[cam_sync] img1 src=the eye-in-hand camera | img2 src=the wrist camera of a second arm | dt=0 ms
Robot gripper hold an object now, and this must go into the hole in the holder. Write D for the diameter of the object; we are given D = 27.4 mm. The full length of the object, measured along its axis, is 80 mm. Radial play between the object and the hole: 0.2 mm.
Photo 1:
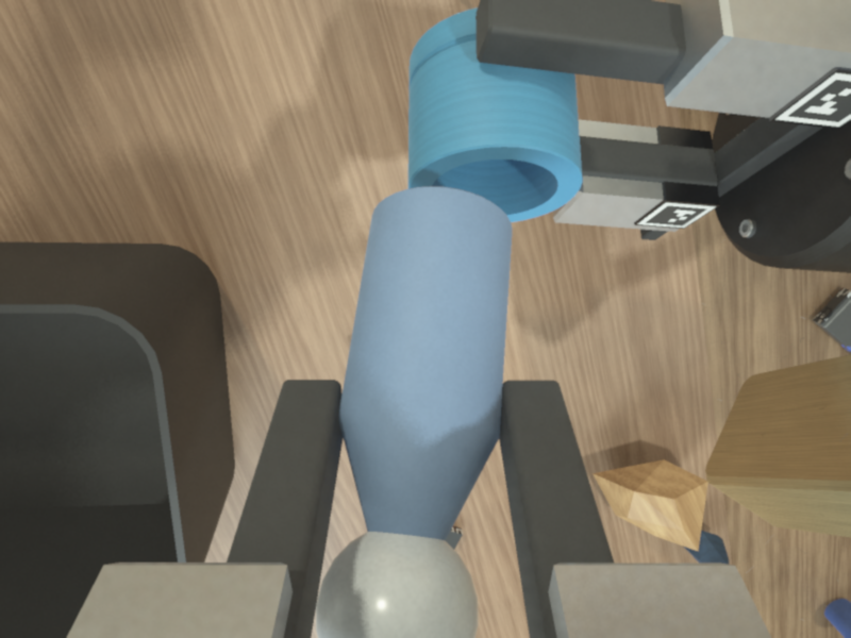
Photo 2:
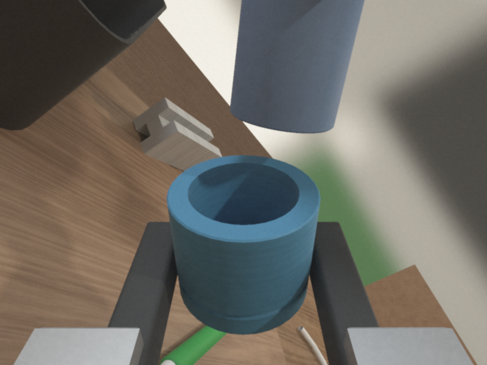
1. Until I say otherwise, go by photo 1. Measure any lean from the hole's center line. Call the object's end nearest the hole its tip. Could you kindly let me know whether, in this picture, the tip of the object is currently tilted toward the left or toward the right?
The tip is tilted toward the right.
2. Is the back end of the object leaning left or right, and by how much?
Left, 5°
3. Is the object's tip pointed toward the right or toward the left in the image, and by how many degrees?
Toward the right, 5°
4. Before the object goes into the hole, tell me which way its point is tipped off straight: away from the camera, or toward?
Away
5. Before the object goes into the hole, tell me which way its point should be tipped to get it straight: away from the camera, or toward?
Toward
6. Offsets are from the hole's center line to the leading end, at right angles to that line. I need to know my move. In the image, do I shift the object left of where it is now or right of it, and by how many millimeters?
Right of it, 10.9 mm
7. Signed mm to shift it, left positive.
-10.9 mm
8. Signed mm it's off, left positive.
10.9 mm
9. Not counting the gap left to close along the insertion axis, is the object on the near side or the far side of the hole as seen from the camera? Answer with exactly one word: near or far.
near
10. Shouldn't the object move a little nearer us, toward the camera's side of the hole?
No
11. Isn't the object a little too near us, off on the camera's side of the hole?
Yes
